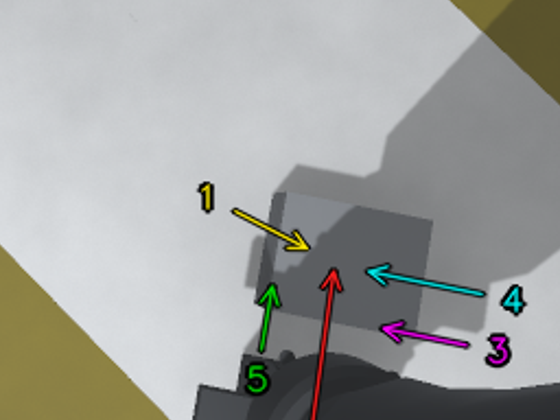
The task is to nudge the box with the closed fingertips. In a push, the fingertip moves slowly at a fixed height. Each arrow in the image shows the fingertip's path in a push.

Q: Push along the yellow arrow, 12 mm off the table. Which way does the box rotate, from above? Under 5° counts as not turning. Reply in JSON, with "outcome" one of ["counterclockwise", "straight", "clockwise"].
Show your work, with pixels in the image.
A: The push goes from (234, 211) to (306, 248).
In the image, it goes mostly right.
The center of mass is at (340, 263).
The push's line passes through the center of mass.
Pushing right, through the center of mass, slides it with almost no turn.
Answer: {"outcome": "straight"}
